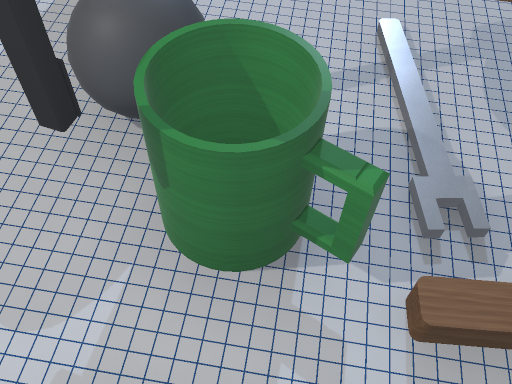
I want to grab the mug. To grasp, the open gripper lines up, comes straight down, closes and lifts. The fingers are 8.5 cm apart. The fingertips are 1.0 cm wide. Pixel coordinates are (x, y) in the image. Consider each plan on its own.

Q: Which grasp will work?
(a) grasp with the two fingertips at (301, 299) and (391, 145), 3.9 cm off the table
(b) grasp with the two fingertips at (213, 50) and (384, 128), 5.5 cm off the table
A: (a)

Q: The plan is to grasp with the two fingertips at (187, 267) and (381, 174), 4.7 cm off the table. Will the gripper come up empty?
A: No

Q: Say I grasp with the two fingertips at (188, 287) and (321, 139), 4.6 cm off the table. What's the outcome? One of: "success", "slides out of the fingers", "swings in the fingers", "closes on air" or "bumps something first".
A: bumps something first

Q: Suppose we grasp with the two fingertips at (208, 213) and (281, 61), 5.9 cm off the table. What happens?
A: It's held firmly, and lifts cleanly.

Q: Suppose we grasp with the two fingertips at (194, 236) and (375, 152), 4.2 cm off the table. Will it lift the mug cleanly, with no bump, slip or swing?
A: Yes

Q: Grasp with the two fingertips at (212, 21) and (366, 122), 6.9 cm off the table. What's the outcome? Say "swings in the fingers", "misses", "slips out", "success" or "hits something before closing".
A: slips out
